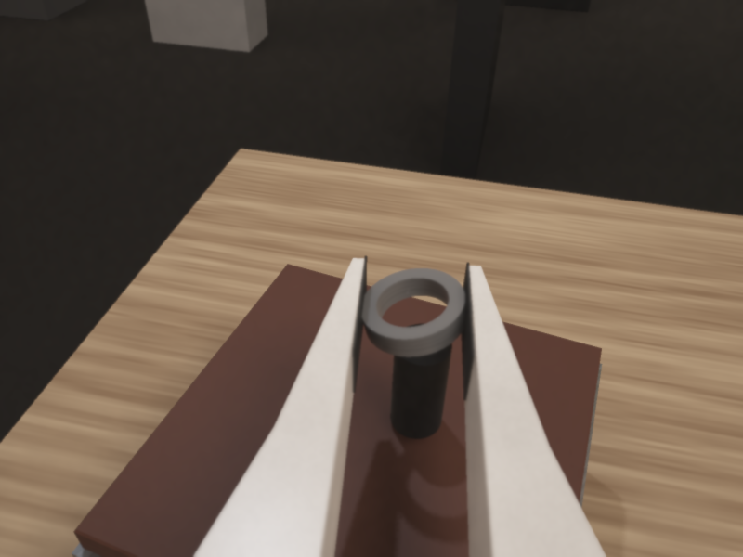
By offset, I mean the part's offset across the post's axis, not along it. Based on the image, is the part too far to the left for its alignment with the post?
Yes

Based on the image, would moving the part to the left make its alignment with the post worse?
Yes

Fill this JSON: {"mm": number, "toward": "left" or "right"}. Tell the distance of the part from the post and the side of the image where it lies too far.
{"mm": 2.5, "toward": "left"}

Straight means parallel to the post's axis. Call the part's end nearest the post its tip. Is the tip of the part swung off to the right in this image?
Yes.

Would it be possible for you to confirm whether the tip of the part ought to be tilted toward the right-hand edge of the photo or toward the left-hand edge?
It ought to be tilted toward the left-hand edge.

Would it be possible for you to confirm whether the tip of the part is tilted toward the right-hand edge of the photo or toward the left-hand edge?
It is tilted toward the right-hand edge.

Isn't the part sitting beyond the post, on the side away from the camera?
No

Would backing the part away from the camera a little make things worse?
No

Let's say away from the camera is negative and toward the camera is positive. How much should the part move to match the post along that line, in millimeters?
-2.3 mm
